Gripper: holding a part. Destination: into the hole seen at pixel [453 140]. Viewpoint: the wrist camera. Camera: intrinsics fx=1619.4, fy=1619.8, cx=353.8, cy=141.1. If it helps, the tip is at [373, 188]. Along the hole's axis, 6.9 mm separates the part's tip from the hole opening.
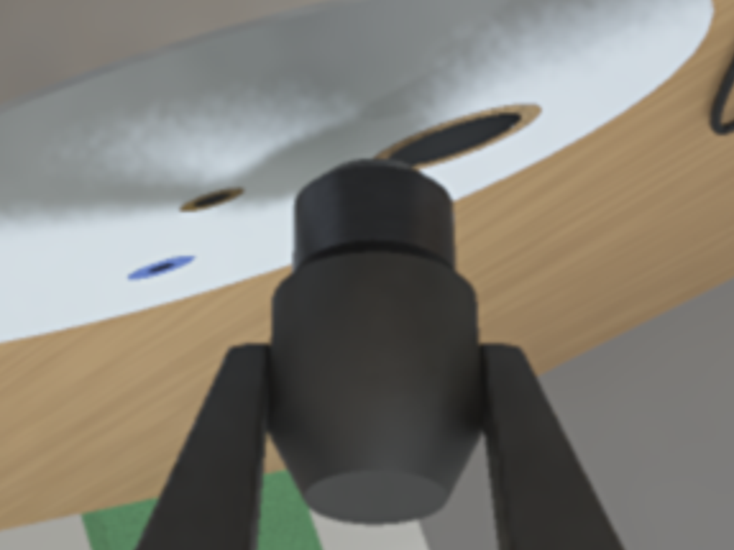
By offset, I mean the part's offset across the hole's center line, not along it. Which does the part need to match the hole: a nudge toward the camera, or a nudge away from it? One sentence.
It needs a nudge away from the camera.
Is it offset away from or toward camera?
Toward
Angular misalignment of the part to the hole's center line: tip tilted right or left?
right
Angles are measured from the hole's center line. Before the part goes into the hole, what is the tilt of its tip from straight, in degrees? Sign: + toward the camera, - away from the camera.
-23°
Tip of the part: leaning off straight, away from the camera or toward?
Away
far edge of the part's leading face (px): [378, 217]
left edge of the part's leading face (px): [319, 195]
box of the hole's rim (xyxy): [383, 111, 522, 168]
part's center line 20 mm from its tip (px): [374, 356]
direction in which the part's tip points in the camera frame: [0.00, -0.83, 0.56]
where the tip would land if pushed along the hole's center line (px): [353, 130]
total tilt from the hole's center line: 27 degrees
